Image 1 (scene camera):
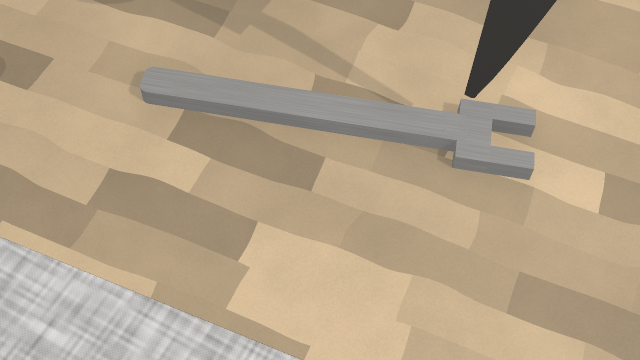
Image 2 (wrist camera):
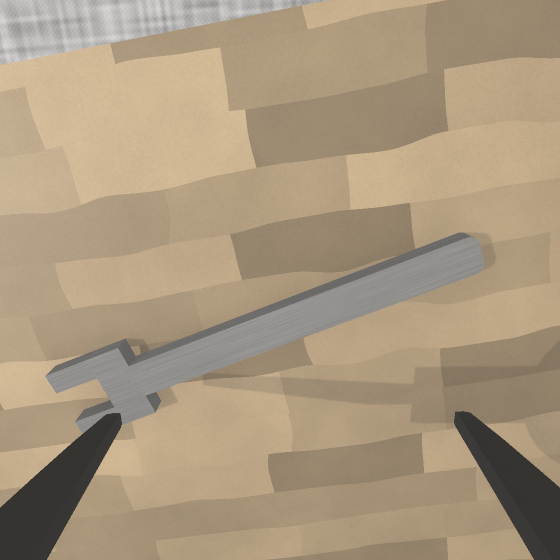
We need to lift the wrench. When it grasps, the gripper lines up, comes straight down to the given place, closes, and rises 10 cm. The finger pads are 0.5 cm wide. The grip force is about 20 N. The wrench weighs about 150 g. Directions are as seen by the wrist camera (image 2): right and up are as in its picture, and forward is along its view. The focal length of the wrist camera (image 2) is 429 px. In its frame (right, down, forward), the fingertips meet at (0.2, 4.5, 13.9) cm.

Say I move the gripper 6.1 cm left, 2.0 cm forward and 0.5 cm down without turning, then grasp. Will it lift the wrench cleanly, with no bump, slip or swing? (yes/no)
no

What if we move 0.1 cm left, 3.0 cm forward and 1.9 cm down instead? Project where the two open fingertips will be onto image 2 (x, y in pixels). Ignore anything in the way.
(145, 443) and (420, 442)
